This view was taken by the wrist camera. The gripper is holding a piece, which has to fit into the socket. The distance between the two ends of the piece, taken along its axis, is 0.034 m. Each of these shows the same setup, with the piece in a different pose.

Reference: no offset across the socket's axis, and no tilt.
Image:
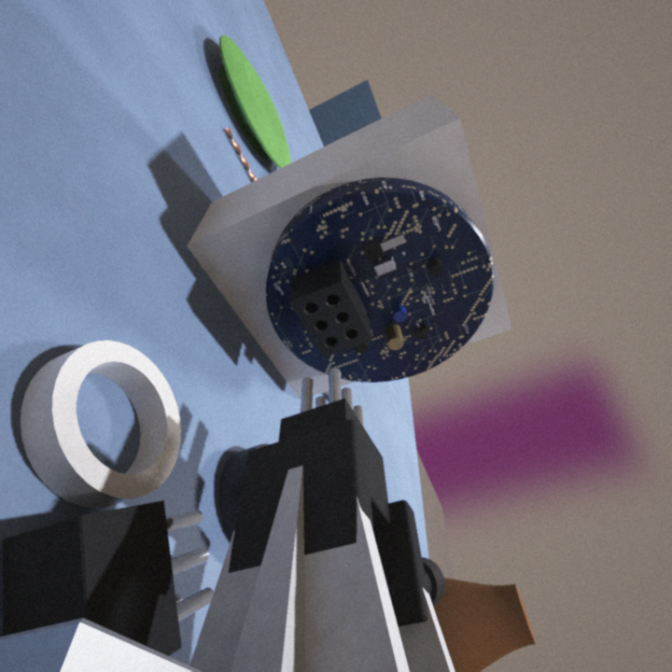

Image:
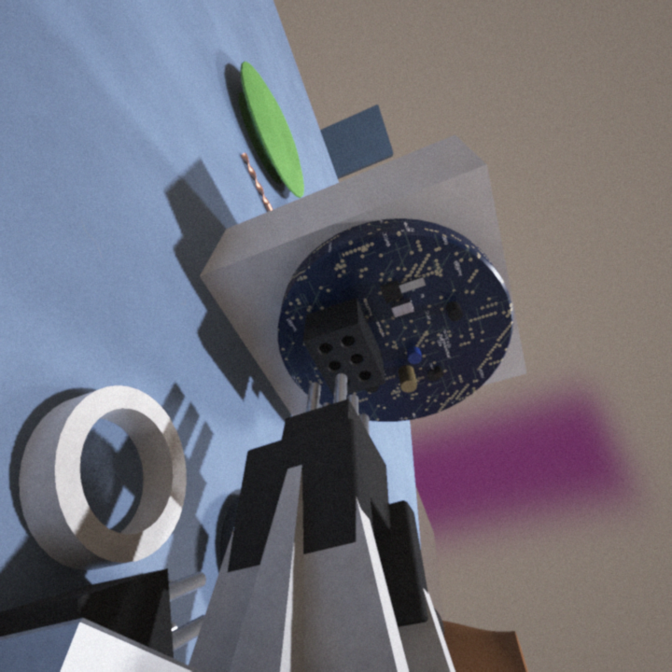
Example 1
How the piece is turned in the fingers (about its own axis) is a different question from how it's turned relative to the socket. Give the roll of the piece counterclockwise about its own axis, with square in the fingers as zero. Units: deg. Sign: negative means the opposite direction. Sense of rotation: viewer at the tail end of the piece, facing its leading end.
0
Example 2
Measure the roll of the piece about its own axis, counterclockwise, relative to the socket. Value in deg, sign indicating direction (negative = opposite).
2
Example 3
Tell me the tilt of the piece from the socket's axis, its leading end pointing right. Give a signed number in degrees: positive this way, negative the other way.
2
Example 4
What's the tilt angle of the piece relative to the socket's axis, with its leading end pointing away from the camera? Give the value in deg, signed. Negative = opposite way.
3
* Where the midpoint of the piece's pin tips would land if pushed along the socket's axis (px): (339, 352)
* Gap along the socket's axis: 23 mm

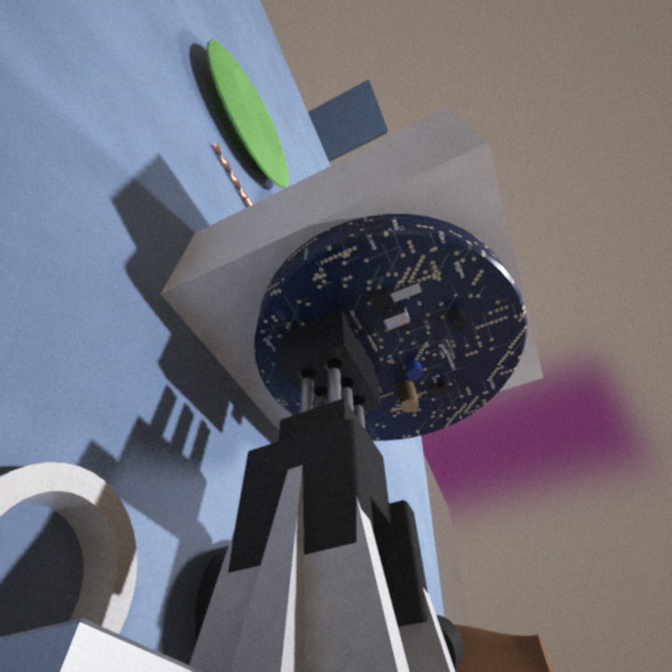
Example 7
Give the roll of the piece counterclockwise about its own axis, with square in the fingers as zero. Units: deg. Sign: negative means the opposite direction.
1
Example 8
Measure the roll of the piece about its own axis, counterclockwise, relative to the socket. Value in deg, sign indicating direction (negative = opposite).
0
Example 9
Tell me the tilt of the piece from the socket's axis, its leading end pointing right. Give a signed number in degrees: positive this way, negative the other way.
0
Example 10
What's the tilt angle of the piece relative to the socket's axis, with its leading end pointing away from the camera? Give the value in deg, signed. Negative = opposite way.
0
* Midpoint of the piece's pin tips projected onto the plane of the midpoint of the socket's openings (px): (333, 388)
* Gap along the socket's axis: 3 mm

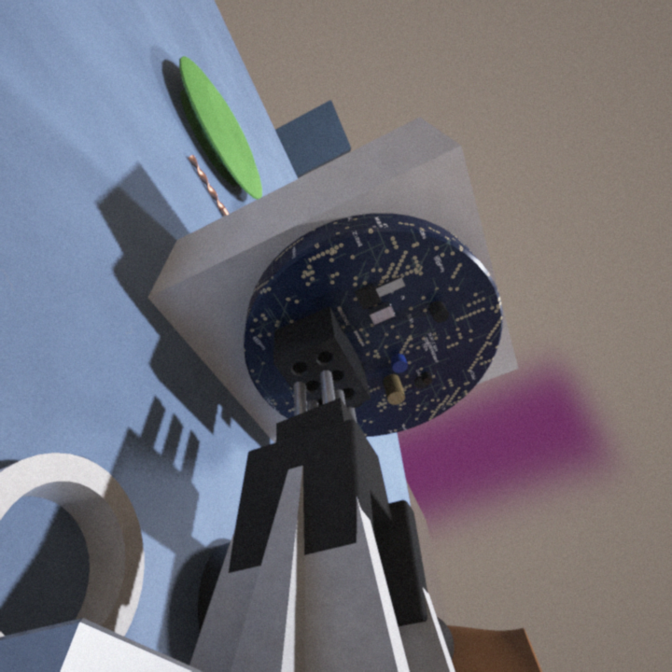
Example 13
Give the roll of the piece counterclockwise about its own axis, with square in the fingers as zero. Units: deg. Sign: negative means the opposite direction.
0
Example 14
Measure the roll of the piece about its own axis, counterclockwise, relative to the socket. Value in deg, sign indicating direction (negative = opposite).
0
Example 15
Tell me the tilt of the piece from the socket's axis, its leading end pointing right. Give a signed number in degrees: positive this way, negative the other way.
0
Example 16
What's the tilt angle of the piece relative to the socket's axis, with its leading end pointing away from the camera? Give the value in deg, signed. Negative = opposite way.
0
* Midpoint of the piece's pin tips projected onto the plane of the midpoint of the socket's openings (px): (323, 382)
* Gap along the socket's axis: 7 mm
